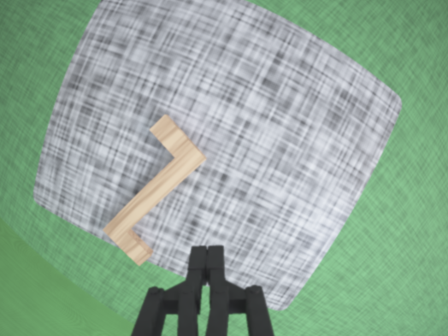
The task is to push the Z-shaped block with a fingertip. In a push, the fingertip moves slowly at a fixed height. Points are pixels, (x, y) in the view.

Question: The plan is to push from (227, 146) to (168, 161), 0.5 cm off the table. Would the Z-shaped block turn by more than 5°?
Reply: Yes.
